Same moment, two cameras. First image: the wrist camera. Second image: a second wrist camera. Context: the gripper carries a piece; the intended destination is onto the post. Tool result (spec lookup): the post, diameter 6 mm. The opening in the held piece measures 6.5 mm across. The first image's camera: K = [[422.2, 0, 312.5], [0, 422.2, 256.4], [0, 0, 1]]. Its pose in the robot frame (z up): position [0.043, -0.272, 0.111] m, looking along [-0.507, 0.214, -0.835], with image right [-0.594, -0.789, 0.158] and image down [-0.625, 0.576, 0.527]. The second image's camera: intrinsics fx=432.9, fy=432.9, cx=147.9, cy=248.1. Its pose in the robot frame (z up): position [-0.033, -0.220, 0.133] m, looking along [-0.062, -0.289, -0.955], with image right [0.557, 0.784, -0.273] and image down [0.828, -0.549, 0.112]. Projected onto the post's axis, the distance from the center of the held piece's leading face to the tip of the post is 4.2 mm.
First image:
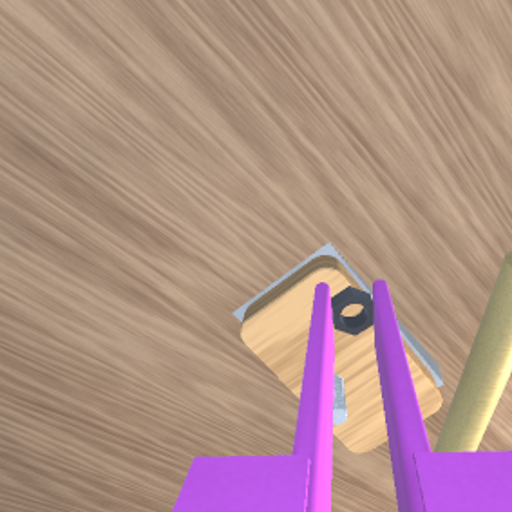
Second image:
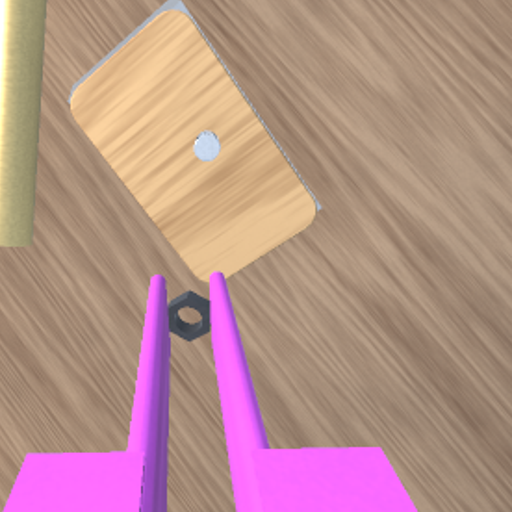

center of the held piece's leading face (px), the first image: (350, 305)
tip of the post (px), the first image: (337, 417)
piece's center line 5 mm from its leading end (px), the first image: (354, 315)
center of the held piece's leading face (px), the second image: (191, 311)
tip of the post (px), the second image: (207, 148)
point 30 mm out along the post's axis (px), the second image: (206, 166)
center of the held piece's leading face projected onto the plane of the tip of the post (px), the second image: (191, 303)
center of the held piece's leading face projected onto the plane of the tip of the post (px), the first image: (348, 297)
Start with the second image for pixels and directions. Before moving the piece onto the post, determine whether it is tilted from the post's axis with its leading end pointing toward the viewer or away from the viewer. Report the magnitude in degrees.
2 deg away
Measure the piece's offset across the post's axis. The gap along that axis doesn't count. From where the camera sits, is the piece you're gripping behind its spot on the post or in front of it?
Behind
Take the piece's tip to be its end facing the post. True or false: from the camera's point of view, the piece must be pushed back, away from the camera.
False
